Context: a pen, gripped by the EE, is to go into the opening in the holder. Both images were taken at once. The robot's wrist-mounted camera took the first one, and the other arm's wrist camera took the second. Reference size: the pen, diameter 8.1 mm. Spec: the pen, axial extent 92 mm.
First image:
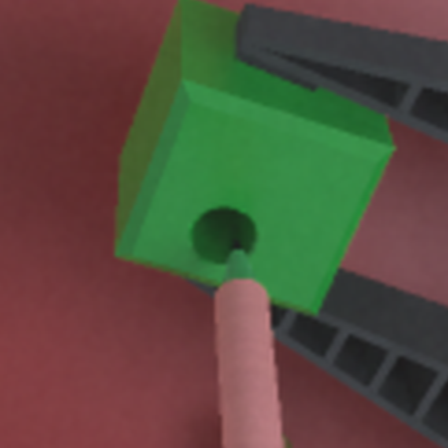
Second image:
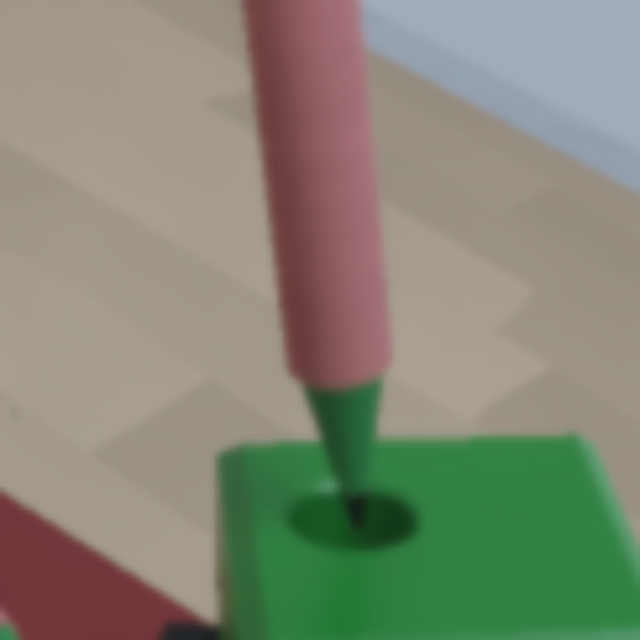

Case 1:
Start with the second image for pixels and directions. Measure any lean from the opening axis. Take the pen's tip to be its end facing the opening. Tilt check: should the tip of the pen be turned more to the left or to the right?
left
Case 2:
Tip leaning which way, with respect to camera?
Away from the camera.
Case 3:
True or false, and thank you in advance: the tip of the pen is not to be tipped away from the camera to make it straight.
True
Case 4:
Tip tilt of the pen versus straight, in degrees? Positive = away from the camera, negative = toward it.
+4°
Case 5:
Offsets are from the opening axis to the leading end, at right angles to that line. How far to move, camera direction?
2.1 mm away from the camera.
